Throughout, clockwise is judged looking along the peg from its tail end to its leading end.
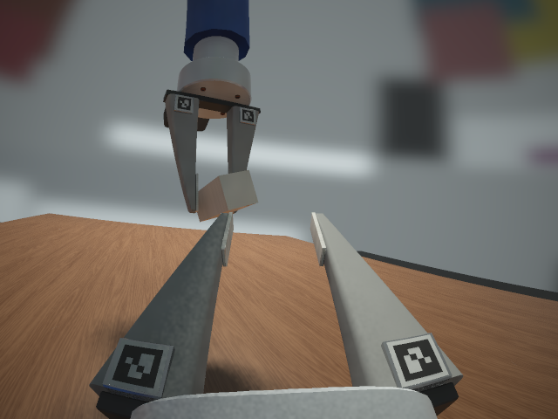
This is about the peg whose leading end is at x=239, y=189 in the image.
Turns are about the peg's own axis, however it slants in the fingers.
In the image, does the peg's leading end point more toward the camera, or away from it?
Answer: Toward

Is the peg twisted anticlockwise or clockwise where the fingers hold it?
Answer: Clockwise

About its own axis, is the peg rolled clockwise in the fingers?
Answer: Yes
